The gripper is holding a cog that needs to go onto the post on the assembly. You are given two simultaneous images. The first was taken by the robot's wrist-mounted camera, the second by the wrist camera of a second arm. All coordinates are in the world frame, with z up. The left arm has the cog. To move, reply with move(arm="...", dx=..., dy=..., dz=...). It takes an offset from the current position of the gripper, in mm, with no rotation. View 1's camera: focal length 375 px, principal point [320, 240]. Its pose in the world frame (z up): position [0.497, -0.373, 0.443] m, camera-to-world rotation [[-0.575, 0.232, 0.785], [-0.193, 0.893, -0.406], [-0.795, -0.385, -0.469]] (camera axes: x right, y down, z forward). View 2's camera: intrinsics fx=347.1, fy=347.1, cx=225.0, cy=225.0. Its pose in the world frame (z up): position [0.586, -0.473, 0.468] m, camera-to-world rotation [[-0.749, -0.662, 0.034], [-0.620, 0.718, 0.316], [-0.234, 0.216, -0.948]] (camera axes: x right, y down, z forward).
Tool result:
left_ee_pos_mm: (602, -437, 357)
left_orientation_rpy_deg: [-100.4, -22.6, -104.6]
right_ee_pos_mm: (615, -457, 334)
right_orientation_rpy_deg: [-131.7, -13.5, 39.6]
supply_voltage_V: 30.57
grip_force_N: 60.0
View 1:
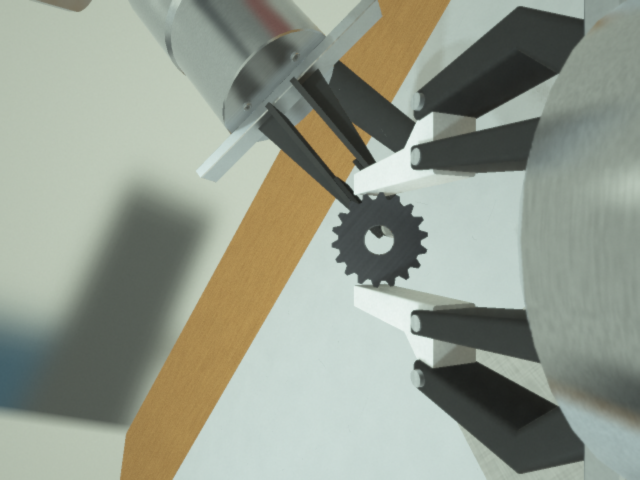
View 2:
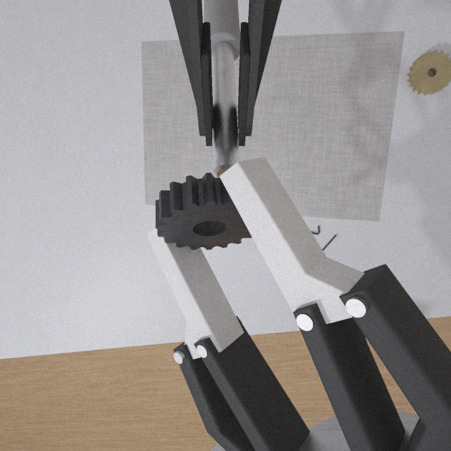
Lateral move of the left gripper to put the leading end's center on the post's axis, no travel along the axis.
move(arm="left", dx=-5, dy=-5, dz=-1)
